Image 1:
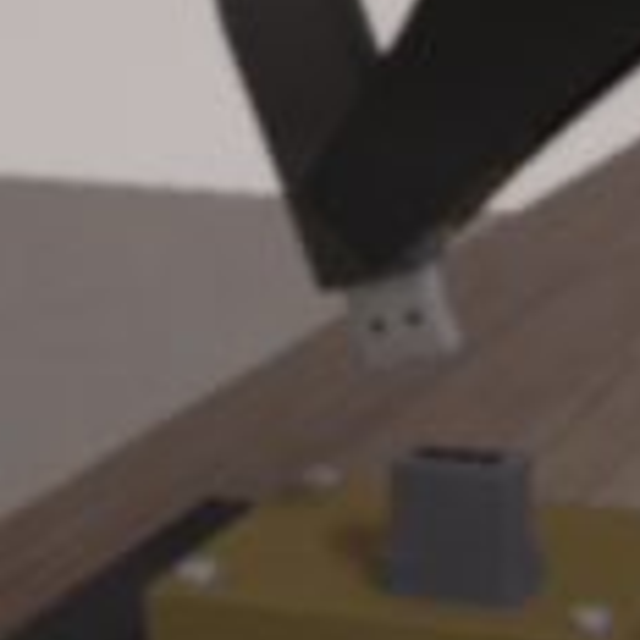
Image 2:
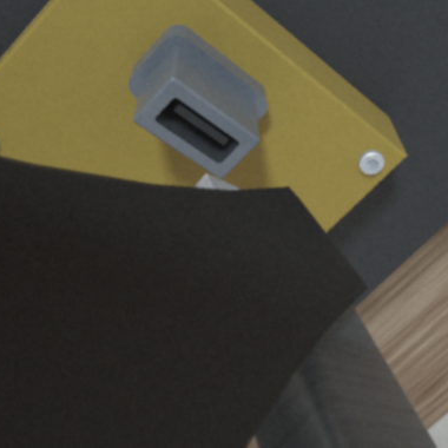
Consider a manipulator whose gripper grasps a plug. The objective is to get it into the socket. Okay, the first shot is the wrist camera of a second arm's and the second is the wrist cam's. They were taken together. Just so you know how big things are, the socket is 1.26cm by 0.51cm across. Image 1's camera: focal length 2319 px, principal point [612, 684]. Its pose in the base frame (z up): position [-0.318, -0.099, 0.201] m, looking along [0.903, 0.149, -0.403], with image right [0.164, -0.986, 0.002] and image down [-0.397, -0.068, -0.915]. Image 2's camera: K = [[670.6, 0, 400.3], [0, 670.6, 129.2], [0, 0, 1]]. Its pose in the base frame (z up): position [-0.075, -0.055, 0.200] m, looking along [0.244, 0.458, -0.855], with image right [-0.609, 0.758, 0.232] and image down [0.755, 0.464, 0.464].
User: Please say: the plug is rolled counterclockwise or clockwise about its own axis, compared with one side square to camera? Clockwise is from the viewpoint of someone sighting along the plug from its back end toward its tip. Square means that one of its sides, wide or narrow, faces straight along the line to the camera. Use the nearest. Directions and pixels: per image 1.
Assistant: Clockwise
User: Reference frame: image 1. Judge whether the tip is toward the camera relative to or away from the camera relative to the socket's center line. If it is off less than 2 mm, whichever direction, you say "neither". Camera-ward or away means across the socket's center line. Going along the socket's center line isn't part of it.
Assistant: Away
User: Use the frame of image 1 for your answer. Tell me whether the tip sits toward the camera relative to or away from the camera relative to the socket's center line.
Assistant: Away
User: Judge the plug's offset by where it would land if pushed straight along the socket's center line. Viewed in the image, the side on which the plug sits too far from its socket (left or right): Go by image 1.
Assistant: Left
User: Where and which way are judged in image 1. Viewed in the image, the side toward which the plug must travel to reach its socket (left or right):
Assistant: Right
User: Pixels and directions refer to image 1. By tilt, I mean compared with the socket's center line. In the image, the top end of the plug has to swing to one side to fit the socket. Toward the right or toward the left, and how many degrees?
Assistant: Toward the right, 18°
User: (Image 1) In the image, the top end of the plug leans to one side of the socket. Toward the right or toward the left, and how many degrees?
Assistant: Toward the left, 18°
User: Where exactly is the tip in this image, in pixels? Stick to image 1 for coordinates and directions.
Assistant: [415, 357]
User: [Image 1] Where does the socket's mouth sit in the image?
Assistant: [459, 456]
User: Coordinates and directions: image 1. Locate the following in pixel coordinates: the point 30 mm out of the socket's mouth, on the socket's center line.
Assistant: [454, 232]
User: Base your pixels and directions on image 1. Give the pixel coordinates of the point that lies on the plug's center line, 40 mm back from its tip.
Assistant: [309, 61]
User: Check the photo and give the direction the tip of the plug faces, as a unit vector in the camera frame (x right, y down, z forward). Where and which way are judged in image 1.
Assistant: [0.30, 0.87, 0.39]
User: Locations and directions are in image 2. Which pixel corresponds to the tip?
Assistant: [228, 198]
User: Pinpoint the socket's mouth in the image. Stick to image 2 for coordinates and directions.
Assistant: [198, 131]
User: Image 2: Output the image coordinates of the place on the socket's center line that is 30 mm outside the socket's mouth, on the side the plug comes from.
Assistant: [191, 251]
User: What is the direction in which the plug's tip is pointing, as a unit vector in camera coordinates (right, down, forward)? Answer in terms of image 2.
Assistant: [-0.48, -0.54, 0.69]
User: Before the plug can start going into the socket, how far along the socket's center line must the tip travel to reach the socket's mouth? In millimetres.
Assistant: 13.0 mm
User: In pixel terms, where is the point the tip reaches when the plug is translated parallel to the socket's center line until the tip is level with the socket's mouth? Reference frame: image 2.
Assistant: [227, 153]
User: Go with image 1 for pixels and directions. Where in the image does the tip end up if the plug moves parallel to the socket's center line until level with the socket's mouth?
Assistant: [418, 451]
